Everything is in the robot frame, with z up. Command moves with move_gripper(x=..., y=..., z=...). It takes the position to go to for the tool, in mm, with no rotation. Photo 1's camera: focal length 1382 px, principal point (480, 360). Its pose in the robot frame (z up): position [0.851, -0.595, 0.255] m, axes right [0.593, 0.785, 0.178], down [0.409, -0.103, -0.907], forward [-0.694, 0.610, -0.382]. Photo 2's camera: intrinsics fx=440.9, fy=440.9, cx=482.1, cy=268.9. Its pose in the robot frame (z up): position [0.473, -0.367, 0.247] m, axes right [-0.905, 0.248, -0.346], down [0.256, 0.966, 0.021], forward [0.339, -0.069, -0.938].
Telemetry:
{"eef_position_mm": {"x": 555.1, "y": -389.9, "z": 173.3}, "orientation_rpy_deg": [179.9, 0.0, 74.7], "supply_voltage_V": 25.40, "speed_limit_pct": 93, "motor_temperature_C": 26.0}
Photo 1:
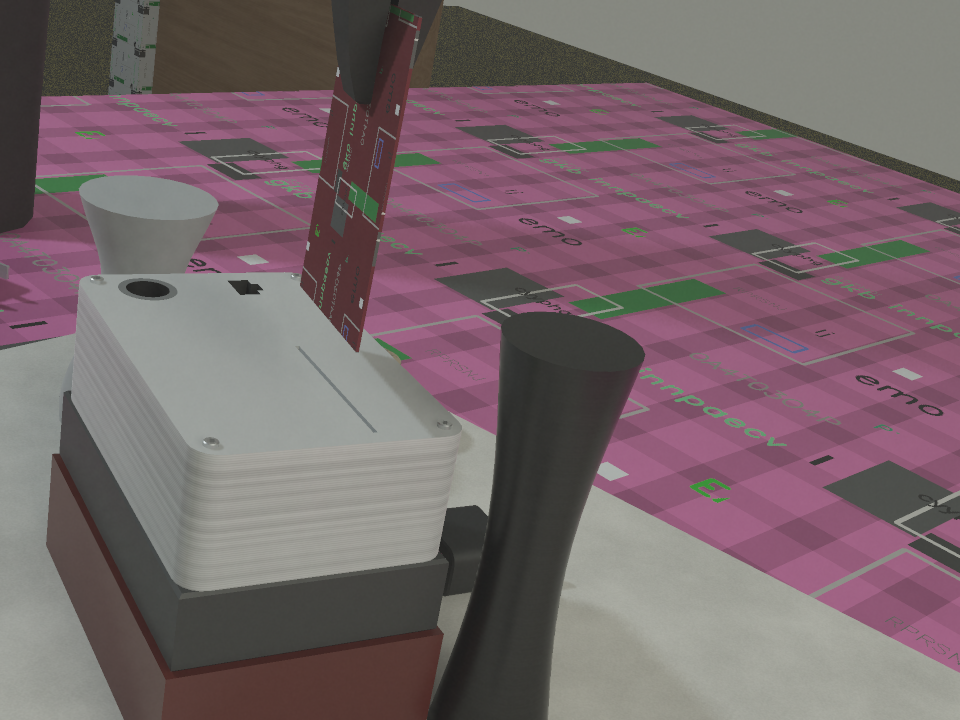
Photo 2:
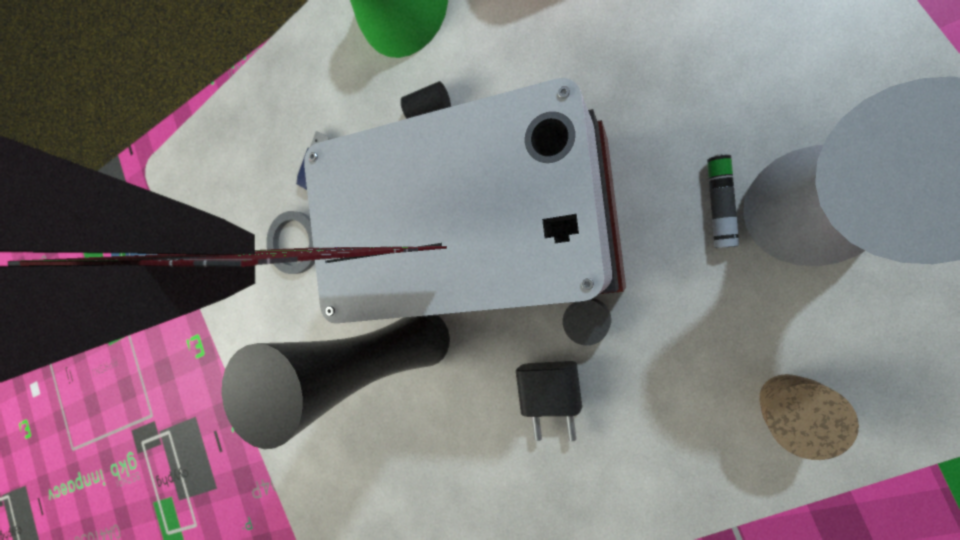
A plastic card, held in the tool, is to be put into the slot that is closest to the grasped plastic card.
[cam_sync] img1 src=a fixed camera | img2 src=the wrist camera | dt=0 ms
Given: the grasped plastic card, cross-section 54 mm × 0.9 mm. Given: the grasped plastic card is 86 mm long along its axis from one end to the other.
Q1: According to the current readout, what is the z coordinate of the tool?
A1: 173.3
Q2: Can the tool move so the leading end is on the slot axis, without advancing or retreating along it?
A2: move_gripper(x=564.3, y=-390.6, z=173.3)
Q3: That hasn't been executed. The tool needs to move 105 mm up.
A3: move_gripper(x=555.1, y=-389.9, z=278.3)
